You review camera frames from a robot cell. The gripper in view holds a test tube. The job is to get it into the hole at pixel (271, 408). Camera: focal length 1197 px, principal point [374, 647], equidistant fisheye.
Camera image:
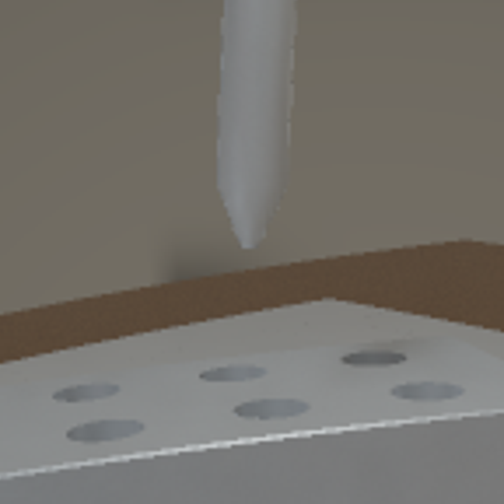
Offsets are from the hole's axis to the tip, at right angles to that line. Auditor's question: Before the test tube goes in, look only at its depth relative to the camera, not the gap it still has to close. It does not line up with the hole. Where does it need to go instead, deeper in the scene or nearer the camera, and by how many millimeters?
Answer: Deeper in the scene, 9 mm
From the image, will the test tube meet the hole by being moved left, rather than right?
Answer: No
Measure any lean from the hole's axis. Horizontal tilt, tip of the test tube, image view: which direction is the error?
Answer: Left
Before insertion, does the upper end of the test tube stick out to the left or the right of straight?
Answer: right
